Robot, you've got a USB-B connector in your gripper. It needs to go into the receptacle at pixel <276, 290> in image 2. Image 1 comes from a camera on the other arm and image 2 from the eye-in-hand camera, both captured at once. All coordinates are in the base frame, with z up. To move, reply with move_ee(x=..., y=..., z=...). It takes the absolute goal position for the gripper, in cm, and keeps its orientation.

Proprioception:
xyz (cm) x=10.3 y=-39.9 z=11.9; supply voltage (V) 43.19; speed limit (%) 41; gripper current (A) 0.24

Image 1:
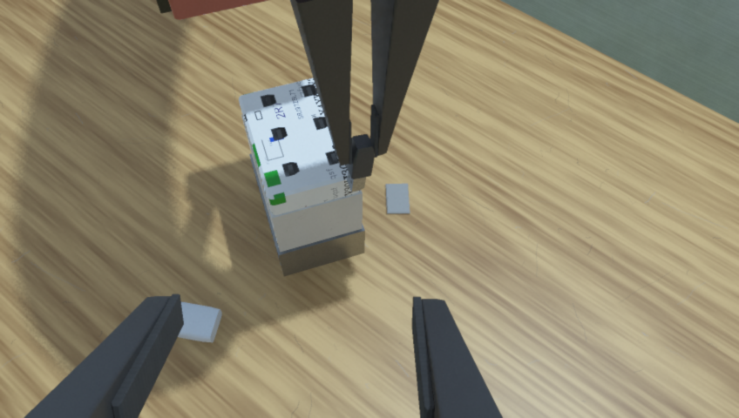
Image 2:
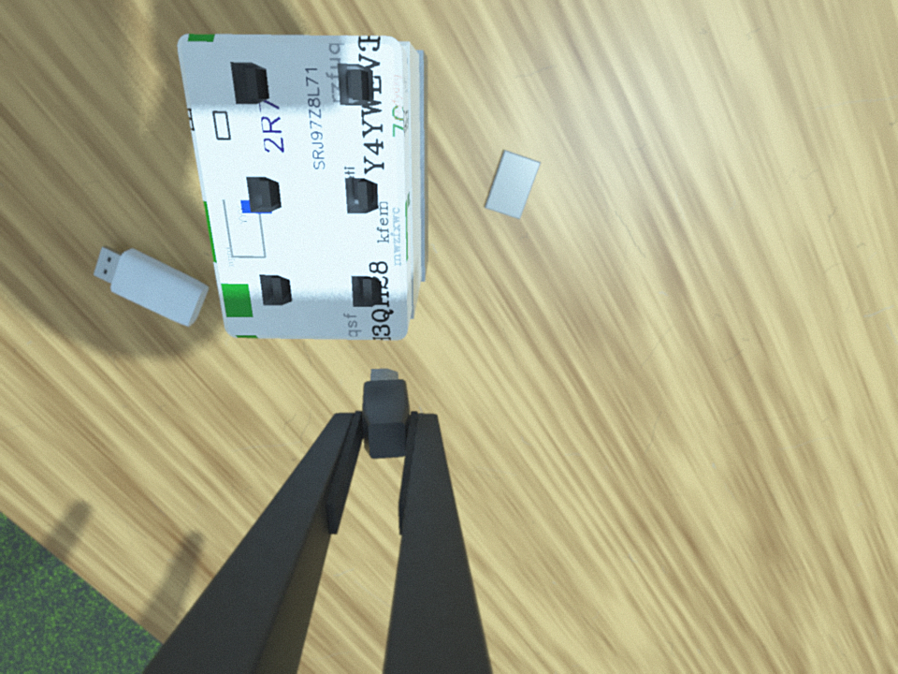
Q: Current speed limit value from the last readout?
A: 41%
